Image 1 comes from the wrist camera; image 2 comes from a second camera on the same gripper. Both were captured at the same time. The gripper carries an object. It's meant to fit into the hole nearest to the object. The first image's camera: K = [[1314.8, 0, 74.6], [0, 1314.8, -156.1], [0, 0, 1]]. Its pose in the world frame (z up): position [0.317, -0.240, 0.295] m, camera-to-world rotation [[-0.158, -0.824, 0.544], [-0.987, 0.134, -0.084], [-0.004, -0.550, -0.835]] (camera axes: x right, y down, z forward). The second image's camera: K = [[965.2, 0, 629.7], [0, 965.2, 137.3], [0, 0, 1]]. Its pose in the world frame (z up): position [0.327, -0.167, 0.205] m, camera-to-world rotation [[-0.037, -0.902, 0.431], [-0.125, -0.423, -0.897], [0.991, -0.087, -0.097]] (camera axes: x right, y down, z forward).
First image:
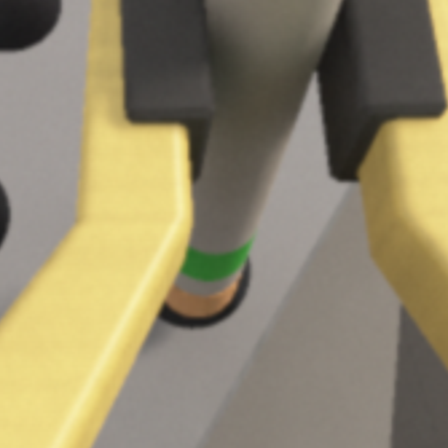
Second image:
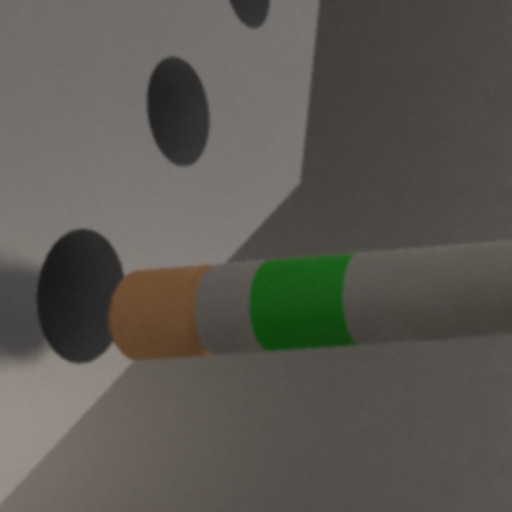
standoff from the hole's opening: 6 mm
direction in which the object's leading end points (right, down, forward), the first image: [0.00, 0.55, 0.83]
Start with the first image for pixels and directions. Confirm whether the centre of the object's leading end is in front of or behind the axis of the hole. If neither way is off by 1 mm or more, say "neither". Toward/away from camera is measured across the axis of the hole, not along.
in front
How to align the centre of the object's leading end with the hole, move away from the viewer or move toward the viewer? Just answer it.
away
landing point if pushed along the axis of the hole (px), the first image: (191, 291)
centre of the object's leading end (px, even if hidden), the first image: (195, 276)
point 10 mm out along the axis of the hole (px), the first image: (196, 242)
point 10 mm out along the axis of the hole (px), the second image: (172, 288)
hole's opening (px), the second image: (84, 295)
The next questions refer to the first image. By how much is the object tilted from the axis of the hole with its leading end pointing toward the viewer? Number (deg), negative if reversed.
0
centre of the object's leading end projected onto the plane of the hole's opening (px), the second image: (75, 319)
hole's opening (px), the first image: (190, 267)
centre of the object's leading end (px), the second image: (130, 315)
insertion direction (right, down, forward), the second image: [-0.99, 0.09, 0.10]
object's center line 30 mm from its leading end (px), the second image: (405, 295)
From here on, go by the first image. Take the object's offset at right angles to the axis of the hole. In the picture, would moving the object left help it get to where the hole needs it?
Yes
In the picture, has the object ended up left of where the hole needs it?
No
